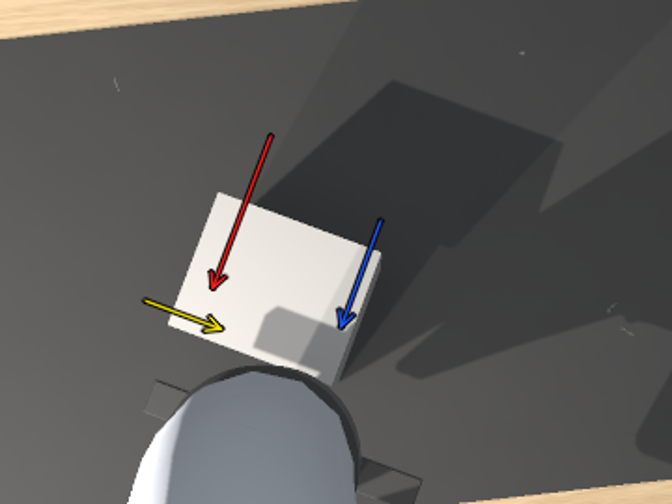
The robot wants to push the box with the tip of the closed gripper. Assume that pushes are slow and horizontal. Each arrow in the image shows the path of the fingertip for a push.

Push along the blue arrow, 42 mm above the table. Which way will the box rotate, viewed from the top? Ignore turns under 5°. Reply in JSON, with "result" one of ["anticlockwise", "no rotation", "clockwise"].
{"result": "clockwise"}
